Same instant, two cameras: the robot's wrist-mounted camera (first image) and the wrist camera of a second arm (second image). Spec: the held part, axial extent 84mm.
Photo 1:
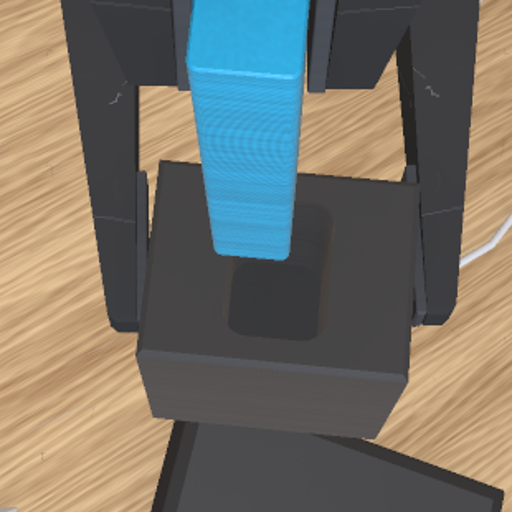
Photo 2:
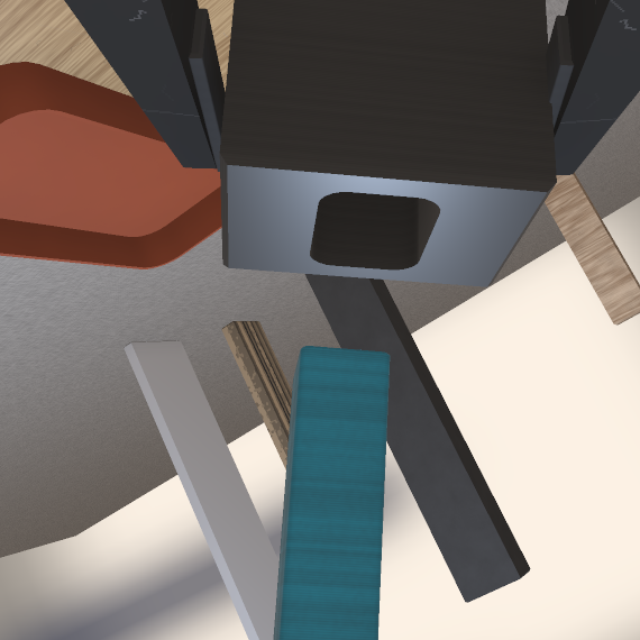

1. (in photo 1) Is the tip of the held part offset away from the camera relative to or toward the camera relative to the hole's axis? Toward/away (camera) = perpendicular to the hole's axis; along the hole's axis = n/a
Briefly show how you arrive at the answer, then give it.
Photo 1: leading end at [256, 199], hole at [279, 267]
Photo 2: leading end at [339, 366], hole at [371, 234]
Let g be the gap along the axis, d the offset away from photo 1's camera, and s the offset to the right in photo 1
s ≈ -4.9 mm
In photo 1 it looks 11.0 mm out along the axis: 0.29 g + 0.96 d + 0.03 s = 11.0
In photo 2 it looks 19.6 mm out along the axis: 0.89 g - 0.44 d + 0.05 s = 19.6
Solving: g = 24.4 mm, d = 4.2 mm
Final answer: Away

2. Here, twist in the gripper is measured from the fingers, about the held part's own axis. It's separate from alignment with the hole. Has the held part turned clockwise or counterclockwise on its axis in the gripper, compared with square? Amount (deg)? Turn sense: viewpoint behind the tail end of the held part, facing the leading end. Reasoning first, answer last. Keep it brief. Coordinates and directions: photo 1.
Across its leading end, its midline runs from [219, 195] to [294, 202]
Square in the fingers, that would run from [219, 198] to [294, 199]
So it's rolled about 5° clockwise
Final answer: Clockwise, 5°

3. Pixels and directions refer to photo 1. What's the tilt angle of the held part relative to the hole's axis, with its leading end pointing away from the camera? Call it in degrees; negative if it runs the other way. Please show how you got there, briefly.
If it were straight, the held part would be seen about 20° from end-on
It's seen about 16° from end-on
Its tail end leans 20 - 16 = 4° toward the camera, so its leading end points away from the camera
Final answer: +4

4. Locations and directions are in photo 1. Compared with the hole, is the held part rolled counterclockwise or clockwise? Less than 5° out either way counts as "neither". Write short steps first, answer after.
Across its leading end, its midline runs from [219, 195] to [294, 202]
Matched to the hole, that would run from [219, 195] to [294, 202]
So it's rolled about 0°
Final answer: neither

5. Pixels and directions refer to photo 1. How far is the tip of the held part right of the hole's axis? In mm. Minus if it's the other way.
-4.9

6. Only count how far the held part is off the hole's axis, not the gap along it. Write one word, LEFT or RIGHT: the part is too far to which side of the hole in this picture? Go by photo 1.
LEFT

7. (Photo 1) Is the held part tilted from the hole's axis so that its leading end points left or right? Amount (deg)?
Right, 1°
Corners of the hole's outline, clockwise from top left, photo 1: [234, 194], [336, 203], [325, 343], [220, 333]
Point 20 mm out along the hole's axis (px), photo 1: [283, 233]
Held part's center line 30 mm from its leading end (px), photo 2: [326, 577]
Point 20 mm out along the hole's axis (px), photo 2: [369, 350]
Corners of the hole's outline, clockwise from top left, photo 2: [320, 189], [445, 200], [414, 271], [307, 263]
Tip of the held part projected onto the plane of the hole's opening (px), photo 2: [344, 220]
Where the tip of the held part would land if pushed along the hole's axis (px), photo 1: [254, 243]
